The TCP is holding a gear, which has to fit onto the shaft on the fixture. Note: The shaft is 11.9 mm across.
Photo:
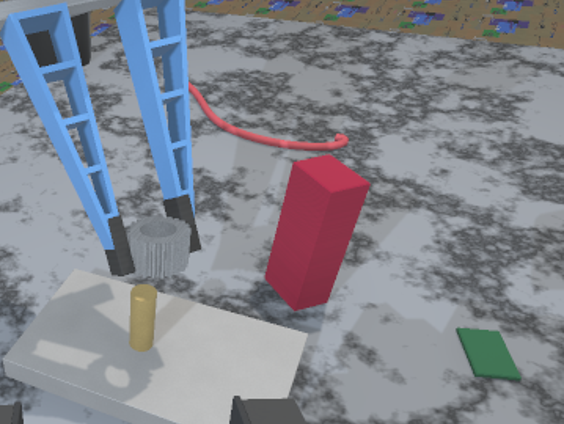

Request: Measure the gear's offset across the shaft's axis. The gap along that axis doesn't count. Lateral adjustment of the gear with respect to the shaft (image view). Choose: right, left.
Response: Left
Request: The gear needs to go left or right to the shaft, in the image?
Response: Left
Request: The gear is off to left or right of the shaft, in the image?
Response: Right
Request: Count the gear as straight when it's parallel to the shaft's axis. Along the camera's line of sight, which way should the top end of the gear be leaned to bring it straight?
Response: Toward the camera
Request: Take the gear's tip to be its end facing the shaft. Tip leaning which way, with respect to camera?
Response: Toward the camera.
